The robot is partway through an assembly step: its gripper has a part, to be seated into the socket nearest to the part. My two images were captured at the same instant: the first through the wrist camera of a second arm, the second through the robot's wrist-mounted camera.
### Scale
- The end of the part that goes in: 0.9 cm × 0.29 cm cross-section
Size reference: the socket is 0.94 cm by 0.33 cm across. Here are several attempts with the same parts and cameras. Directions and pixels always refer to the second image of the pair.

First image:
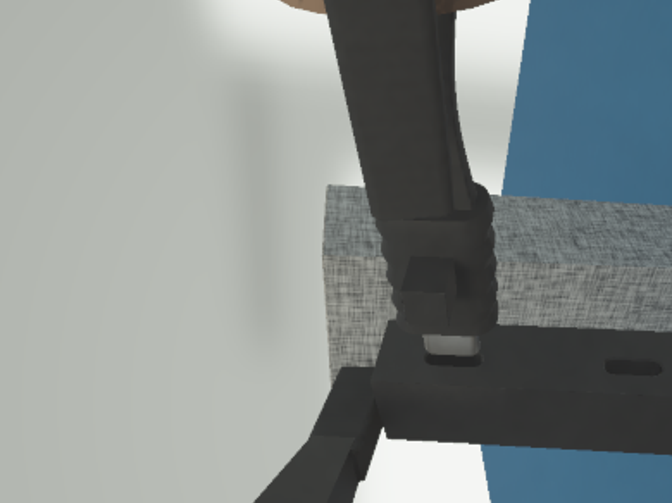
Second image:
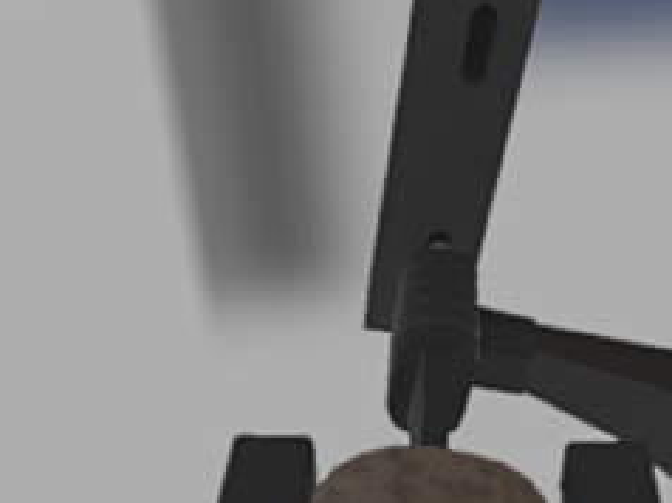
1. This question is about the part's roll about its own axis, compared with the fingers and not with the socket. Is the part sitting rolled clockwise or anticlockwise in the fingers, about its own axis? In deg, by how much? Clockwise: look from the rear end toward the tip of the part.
clockwise, 10°
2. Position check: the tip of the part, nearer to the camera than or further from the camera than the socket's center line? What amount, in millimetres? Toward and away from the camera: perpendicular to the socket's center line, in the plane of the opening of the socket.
0 mm
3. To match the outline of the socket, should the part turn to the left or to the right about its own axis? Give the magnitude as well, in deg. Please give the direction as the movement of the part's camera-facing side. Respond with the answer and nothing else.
0°
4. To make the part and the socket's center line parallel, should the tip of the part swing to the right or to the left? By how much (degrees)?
0°
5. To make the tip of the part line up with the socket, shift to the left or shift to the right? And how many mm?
0 mm
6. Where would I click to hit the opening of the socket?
[435, 261]
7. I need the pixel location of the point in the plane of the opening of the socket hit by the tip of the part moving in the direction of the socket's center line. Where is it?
[435, 261]
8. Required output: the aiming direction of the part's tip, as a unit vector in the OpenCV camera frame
[0.06, -0.68, 0.73]

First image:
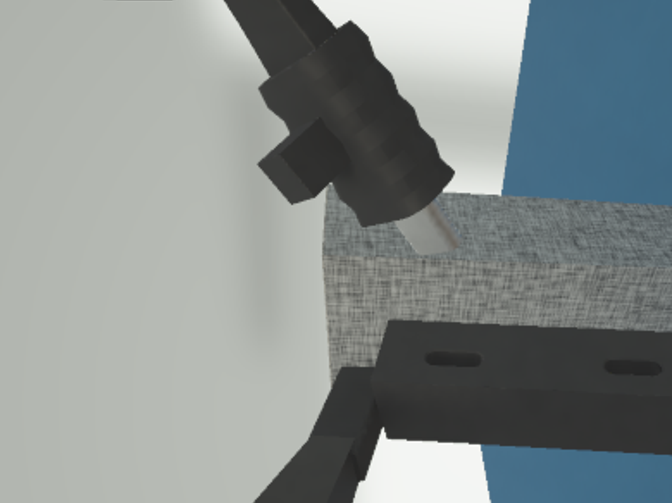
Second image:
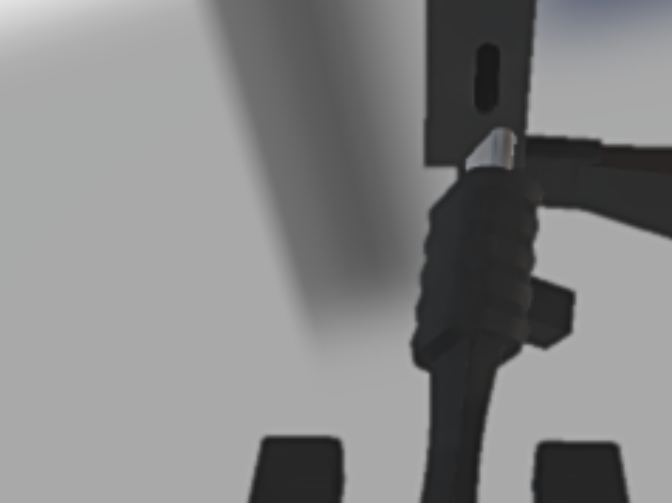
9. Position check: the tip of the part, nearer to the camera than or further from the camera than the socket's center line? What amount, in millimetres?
0 mm
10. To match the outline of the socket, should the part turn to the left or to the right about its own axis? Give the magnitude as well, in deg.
left, 28°
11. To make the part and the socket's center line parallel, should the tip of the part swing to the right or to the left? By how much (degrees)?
left, 8°
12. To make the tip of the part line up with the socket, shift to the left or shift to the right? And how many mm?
0 mm
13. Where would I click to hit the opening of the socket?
[486, 79]
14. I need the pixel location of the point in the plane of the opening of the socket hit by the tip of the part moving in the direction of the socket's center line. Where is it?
[486, 78]
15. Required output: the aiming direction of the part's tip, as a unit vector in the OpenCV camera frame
[0.14, -0.95, 0.29]
